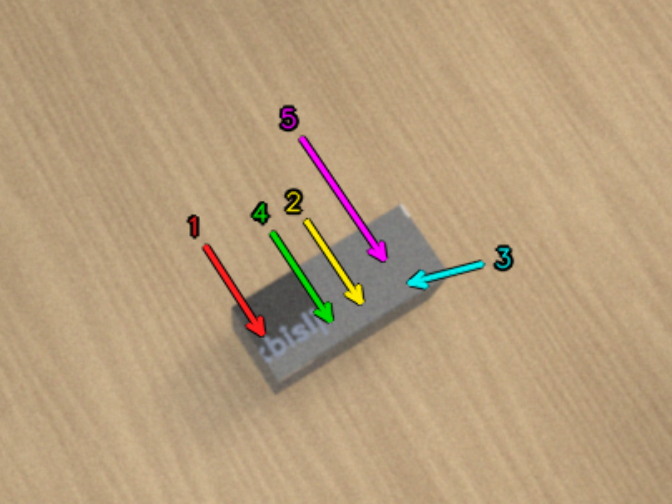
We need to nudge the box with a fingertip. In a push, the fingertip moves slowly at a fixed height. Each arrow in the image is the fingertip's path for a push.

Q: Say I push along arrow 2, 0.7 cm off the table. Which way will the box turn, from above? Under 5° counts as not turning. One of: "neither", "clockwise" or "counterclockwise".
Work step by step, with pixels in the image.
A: The push goes from (306, 221) to (360, 301).
In the image, it goes mostly down.
The center of mass is at (335, 303). Projected to the push's height, it's at (333, 308).
The push's line passes right of the center of mass.
Pushing down, right of the center of mass, turns it clockwise.
Answer: clockwise
